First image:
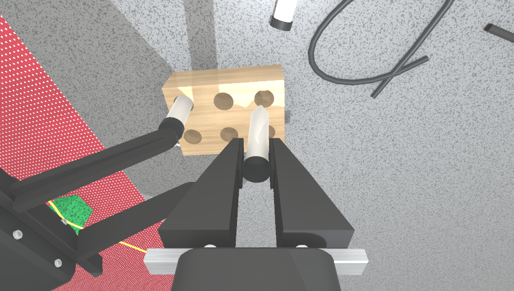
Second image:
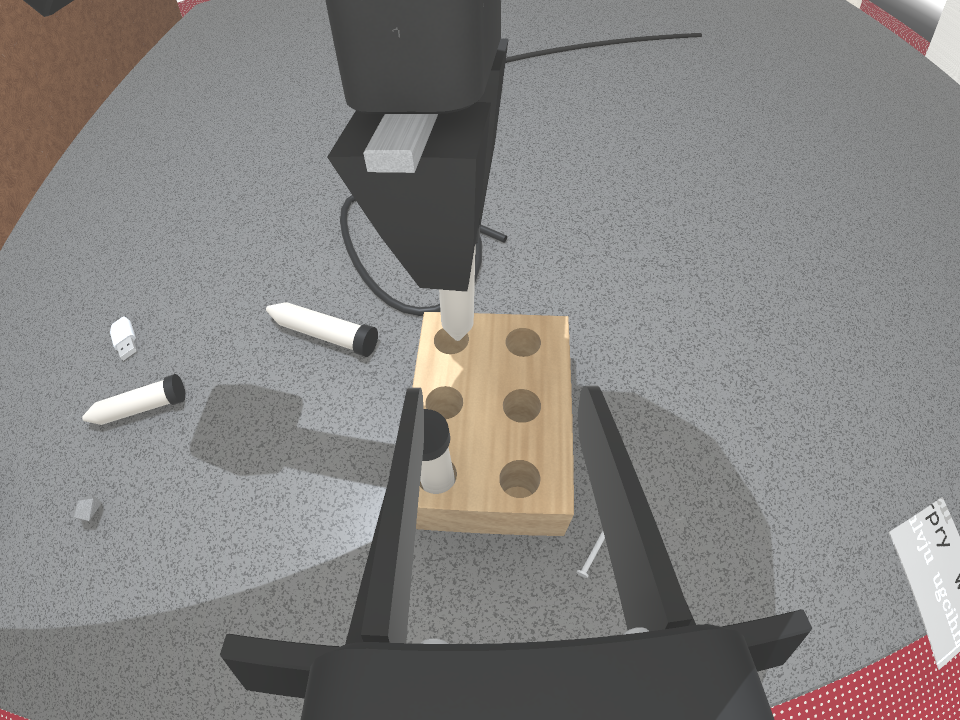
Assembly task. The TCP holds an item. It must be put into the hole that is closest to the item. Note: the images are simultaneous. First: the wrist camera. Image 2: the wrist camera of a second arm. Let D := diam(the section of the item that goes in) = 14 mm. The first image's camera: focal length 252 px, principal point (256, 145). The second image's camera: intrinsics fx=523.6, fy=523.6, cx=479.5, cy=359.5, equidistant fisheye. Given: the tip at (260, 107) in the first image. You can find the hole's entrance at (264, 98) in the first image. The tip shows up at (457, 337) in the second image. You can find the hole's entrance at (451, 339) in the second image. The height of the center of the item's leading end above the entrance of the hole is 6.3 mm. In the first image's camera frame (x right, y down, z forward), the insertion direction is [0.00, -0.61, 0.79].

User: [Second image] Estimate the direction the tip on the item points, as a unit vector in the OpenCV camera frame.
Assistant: [-0.02, 0.51, 0.86]
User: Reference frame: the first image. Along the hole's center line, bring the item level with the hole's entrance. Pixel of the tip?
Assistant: (260, 103)
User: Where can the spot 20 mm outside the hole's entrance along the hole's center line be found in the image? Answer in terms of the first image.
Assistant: (264, 111)
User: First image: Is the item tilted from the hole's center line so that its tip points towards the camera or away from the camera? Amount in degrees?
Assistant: Towards, 3°
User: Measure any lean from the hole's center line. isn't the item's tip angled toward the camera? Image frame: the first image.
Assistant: yes
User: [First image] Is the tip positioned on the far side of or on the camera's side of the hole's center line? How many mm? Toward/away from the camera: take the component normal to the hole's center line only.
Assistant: Far side, 4 mm
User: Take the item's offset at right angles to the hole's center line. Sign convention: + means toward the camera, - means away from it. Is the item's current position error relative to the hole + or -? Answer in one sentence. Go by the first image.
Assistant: The error is -.
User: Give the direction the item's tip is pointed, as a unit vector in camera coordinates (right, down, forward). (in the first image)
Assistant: [0.05, -0.66, 0.75]
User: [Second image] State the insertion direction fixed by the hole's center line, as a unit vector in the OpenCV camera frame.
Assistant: [0.03, 0.55, 0.83]
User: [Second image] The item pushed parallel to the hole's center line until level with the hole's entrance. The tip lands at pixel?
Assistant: (458, 345)
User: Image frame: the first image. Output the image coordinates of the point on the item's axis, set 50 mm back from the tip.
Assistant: (257, 148)
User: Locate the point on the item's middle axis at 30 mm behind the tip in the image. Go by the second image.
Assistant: (456, 297)
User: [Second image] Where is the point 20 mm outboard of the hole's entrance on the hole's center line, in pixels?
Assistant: (447, 312)
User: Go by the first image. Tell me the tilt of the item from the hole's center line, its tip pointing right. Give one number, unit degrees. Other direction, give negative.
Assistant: 3
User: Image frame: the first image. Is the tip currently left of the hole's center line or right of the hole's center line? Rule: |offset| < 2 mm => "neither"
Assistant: Left
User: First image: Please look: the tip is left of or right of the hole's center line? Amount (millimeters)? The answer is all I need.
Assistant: Left, 3 mm
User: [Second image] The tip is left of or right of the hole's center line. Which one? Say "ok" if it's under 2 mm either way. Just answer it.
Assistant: Right
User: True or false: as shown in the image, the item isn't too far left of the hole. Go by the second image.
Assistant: True
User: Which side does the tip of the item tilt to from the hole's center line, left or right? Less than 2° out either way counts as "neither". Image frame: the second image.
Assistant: Left
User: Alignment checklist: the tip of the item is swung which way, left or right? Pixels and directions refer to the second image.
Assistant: left
